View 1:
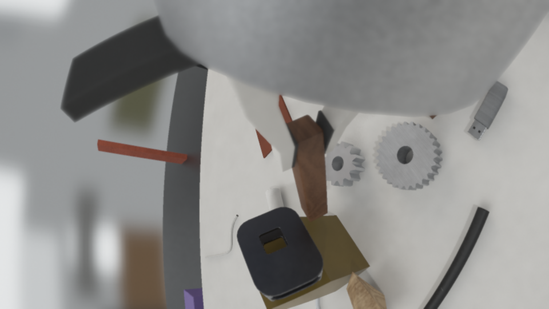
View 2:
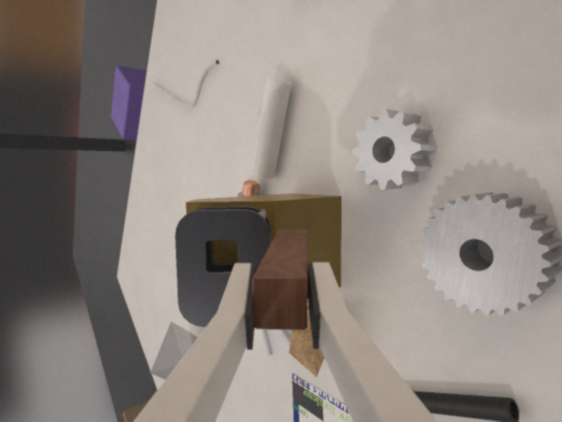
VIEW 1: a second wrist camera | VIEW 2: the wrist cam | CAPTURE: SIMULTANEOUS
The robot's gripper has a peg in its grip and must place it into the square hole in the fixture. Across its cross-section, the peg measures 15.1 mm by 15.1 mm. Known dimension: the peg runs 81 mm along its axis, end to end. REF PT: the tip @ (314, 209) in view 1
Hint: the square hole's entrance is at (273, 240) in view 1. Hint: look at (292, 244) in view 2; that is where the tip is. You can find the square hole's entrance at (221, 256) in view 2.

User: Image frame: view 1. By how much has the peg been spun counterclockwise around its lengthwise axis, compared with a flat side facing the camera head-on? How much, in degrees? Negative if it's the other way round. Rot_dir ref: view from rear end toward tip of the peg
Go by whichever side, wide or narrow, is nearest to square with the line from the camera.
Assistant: 21.2
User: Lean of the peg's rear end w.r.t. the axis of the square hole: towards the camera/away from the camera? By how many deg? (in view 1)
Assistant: 1.3° towards
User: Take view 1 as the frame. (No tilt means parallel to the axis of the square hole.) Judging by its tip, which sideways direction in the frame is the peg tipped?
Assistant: Right
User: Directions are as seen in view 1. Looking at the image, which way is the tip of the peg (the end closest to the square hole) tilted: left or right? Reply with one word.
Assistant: right
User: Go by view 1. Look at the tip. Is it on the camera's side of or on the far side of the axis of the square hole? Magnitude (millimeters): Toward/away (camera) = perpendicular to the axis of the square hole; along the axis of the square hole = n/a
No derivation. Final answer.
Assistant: 17.4 mm to the far side
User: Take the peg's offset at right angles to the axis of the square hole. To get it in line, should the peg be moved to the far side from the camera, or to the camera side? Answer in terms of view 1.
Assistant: To the camera side, 17.4 mm.
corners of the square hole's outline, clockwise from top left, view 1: (258, 235), (279, 226), (288, 245), (266, 255)
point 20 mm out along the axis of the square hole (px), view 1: (268, 228)
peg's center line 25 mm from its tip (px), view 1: (311, 191)
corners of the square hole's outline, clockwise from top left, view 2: (205, 240), (237, 240), (238, 272), (206, 272)
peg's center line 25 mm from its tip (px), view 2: (289, 256)
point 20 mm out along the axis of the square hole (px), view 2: (214, 266)
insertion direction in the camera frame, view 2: [0.00, -0.11, 0.99]
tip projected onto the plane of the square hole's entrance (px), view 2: (292, 242)
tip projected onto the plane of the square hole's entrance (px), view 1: (314, 212)
